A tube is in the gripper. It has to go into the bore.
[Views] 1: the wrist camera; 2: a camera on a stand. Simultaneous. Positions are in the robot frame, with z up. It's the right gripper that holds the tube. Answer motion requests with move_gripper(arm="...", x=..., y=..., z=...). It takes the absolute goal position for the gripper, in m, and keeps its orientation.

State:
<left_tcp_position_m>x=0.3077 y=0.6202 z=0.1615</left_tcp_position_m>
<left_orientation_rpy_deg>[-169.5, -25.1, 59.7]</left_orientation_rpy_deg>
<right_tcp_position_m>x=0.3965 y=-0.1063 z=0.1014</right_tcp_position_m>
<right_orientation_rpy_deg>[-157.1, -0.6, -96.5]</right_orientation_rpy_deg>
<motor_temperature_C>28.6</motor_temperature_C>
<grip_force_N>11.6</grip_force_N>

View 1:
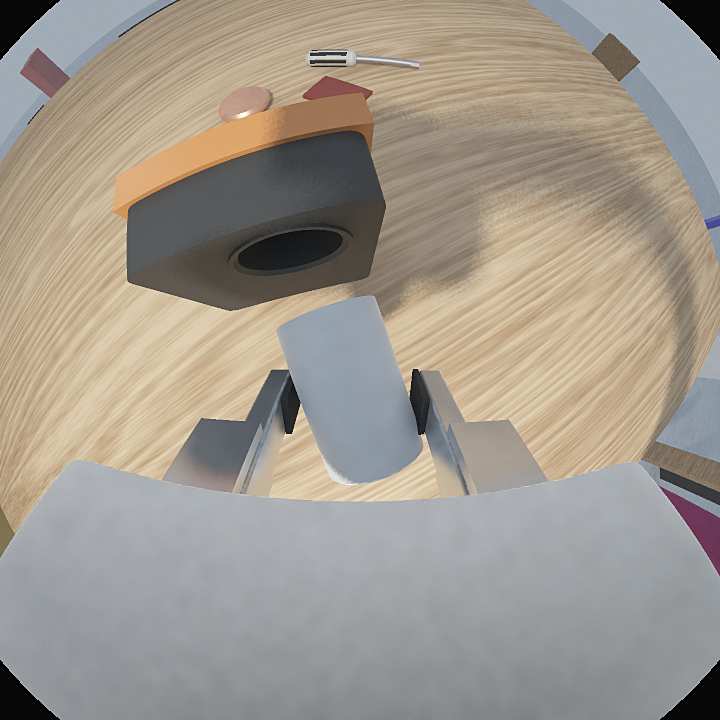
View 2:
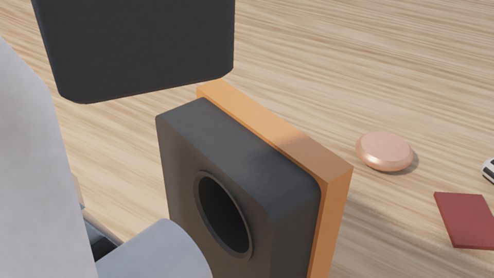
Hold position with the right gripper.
move_gripper(arm="right", x=0.3965, y=-0.1063, z=0.1014)
